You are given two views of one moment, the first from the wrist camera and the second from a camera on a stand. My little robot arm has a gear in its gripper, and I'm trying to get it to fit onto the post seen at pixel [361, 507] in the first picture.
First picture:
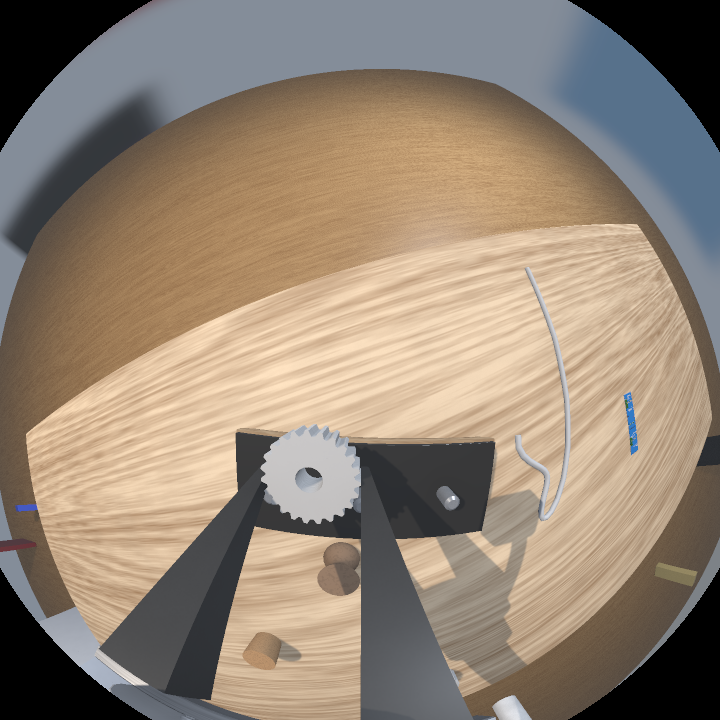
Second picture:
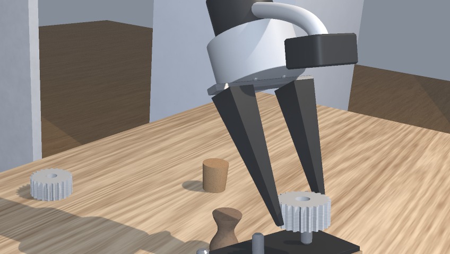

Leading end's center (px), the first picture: [316, 466]
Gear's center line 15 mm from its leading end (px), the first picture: [311, 475]
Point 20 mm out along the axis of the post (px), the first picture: [361, 522]
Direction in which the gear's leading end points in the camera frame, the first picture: [0.00, 0.11, 0.99]
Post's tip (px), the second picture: [258, 233]
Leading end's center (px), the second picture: [302, 222]
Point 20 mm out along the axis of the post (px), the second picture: [257, 212]
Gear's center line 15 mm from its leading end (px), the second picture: [302, 206]
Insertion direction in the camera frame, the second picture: [0.02, 0.99, 0.17]
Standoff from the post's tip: 13 mm
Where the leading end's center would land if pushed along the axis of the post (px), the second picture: [302, 237]
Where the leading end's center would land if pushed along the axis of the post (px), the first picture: [320, 460]
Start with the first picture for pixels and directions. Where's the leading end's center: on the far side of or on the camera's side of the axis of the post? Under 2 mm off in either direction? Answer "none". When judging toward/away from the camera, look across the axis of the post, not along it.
Camera's side
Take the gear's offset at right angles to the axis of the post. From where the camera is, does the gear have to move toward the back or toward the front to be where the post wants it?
back
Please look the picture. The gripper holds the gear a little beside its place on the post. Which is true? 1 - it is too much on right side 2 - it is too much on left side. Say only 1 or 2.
2
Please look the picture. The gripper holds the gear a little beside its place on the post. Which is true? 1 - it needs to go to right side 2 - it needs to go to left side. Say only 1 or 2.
1
